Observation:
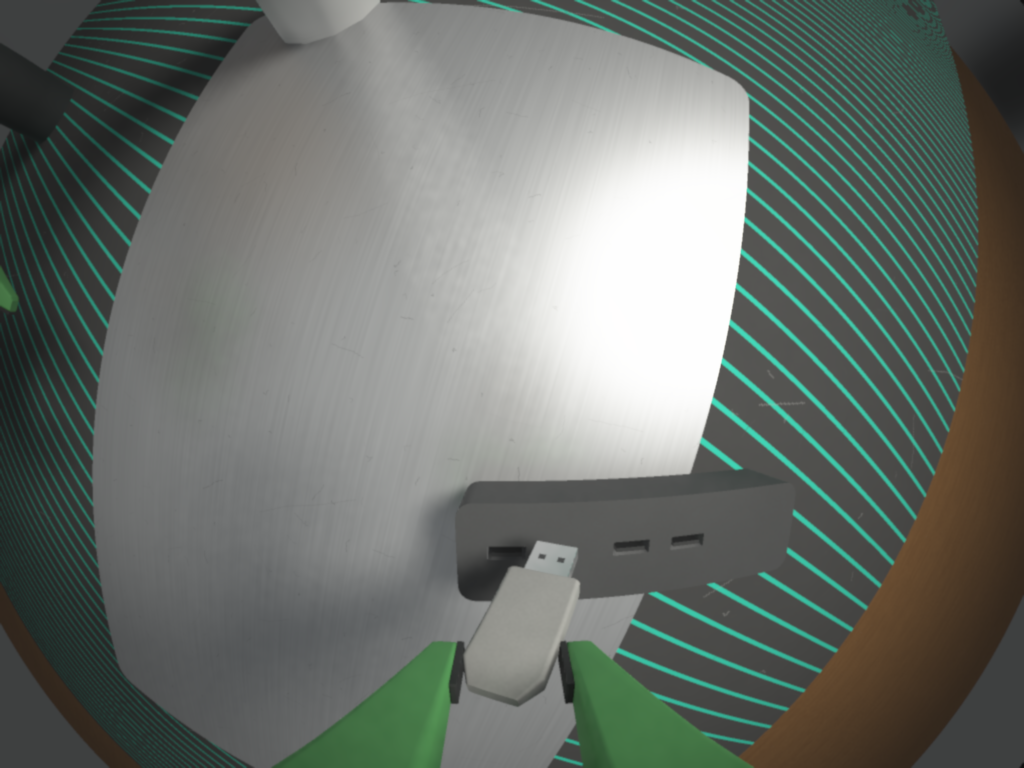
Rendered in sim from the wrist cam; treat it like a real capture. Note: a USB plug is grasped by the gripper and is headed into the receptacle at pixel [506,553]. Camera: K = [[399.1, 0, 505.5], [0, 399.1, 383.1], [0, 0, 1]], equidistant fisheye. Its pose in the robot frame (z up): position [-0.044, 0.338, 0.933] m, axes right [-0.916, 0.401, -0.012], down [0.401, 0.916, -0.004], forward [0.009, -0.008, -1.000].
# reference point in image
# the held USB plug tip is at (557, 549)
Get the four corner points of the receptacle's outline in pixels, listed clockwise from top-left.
(486, 546), (526, 546), (526, 559), (487, 559)

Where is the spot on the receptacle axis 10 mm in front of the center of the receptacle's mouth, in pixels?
(506, 566)

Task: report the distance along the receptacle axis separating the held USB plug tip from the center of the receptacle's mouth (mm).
12 mm

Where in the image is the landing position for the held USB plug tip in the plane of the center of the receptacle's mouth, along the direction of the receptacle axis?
(553, 534)

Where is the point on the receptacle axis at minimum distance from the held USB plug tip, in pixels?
(506, 569)

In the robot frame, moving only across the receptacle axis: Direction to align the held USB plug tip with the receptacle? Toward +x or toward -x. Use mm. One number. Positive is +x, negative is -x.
16

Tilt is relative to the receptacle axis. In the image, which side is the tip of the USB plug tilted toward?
Right

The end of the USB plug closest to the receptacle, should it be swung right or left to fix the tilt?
It should be swung left.

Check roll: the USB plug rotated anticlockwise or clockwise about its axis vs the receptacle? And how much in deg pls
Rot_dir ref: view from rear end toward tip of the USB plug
0 deg

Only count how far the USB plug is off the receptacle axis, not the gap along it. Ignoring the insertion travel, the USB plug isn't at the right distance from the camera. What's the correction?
Move it farther from the camera.

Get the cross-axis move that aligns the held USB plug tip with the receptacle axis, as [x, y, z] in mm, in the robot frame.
[15.7, 0.1, 0.0]

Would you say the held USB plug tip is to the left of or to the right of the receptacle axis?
right

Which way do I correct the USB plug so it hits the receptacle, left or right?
left

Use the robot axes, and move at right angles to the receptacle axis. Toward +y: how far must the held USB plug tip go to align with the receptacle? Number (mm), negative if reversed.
0

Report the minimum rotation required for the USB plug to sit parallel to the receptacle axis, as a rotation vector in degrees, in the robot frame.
[13, -29, 0]

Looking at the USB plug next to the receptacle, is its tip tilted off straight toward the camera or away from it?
Its tip is tilted off toward the camera.

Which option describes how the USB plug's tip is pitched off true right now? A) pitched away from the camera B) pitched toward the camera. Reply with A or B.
B

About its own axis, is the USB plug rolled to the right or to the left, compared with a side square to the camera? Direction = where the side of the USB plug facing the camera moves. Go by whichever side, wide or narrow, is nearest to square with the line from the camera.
left

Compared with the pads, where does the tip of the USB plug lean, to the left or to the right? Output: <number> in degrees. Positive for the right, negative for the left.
21
